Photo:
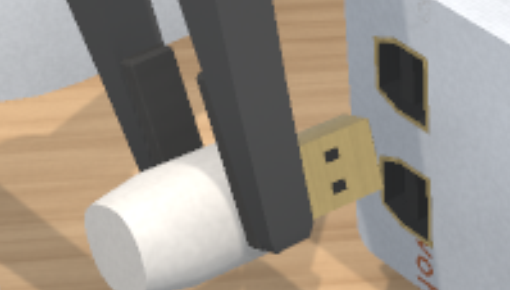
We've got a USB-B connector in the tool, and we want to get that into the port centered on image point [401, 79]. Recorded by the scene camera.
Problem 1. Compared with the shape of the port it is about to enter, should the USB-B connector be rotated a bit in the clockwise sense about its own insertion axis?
Yes
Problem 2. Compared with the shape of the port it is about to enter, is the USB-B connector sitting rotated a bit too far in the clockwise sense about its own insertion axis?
No
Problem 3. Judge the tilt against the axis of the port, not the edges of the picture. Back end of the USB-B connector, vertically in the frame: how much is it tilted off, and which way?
2.5°, up
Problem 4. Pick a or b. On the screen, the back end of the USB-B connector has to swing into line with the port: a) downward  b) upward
a
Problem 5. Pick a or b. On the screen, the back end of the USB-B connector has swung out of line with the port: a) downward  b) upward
b
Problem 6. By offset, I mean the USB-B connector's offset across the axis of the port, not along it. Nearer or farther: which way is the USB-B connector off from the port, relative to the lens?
Farther
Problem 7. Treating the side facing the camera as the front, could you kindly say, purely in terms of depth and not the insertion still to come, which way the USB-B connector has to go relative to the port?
Toward the front
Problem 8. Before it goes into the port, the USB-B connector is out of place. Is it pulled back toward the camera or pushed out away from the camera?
Pushed out
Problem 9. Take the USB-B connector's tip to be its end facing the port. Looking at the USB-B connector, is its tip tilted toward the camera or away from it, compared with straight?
away
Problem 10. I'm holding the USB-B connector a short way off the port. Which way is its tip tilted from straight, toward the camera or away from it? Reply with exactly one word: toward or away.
away
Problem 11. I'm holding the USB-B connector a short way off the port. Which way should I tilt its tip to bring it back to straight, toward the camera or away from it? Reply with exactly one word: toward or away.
toward
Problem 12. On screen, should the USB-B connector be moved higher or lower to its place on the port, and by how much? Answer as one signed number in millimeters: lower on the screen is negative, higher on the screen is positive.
+4.7 mm
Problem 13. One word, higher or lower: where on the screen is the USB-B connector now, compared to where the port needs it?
lower
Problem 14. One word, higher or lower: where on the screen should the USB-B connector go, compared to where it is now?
higher
